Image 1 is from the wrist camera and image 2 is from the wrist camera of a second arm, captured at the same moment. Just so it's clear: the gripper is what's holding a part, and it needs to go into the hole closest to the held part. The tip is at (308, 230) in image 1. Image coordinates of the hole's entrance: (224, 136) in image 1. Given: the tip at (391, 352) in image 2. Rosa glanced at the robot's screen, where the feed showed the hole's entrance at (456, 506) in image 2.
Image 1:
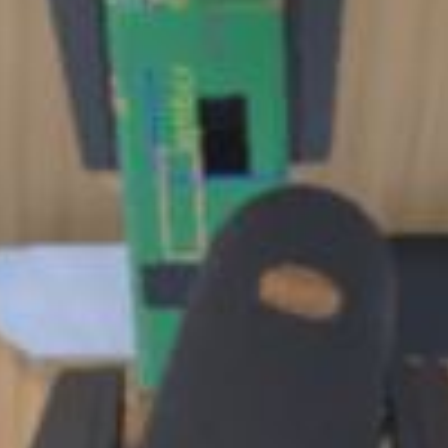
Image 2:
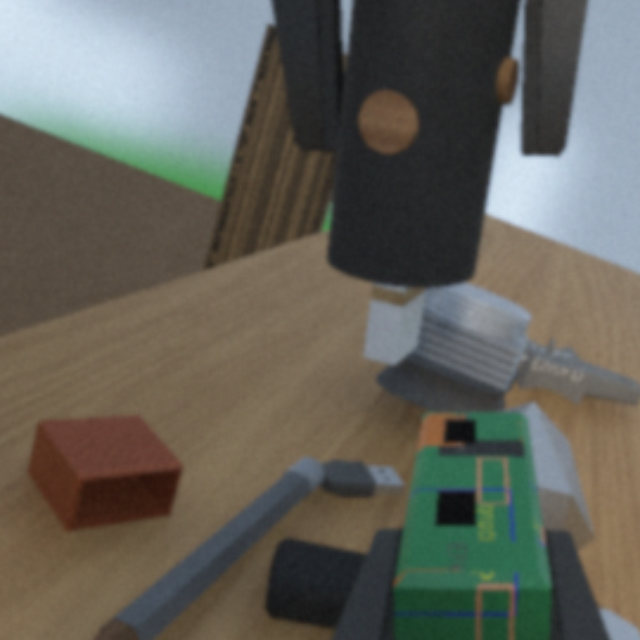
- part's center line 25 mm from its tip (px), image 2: (412, 192)

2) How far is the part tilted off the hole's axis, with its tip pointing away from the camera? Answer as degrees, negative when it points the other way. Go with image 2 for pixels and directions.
1.1
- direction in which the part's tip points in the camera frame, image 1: [0.14, -0.35, 0.93]
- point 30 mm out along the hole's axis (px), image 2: (457, 338)

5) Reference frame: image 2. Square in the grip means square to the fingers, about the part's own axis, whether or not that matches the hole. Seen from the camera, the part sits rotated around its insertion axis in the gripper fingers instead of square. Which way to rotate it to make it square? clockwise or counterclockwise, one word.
counterclockwise

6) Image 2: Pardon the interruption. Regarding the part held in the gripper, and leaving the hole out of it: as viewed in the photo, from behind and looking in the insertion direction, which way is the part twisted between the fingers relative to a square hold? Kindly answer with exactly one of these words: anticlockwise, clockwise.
clockwise
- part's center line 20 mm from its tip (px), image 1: (288, 323)
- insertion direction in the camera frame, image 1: [-0.01, -0.35, 0.93]
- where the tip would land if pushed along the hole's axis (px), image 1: (300, 129)
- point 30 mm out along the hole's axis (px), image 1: (221, 249)

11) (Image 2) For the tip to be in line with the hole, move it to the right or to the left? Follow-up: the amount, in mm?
10.3 mm right

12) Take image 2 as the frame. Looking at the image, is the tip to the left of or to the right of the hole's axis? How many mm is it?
10.3 mm left

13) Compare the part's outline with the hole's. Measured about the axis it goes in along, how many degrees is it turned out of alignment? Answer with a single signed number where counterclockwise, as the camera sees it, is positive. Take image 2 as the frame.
-14.9 degrees

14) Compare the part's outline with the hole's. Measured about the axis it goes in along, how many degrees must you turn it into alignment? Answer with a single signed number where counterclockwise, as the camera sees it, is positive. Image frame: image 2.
+14.9 degrees
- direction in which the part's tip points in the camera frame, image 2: [-0.17, 0.93, 0.34]

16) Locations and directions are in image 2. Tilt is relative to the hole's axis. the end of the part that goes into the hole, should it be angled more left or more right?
right

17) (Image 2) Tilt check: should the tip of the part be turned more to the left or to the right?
right
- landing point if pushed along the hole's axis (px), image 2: (395, 508)

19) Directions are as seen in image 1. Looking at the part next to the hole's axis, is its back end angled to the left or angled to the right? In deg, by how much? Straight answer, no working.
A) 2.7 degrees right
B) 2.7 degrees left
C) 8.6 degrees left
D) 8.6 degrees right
C

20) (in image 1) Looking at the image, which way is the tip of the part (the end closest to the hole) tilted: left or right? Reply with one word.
right
